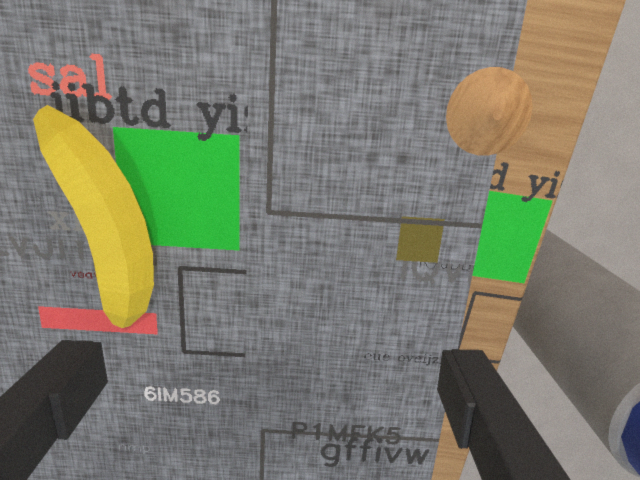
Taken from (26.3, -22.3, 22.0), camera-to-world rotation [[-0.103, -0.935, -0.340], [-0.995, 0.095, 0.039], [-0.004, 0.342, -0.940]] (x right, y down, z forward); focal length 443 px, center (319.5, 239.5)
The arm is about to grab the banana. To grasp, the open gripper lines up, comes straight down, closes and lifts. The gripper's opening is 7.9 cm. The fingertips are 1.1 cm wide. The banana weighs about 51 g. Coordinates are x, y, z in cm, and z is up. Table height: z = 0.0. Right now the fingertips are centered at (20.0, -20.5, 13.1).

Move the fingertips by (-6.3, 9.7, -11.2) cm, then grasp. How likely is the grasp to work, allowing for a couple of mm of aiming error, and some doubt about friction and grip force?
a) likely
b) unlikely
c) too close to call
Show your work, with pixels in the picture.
Open fingertips: (56, 349) and (205, 353)
Their height above the table: 1.9 cm
Way in: clear.
Between the pads: nothing. They close 1.4 cm to the side of it.
Answer: b

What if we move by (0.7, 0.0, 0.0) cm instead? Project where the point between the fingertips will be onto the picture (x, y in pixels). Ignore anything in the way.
(268, 340)

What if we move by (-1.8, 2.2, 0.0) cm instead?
(196, 433)

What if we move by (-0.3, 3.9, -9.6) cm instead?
(208, 247)

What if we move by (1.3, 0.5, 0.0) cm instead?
(242, 320)
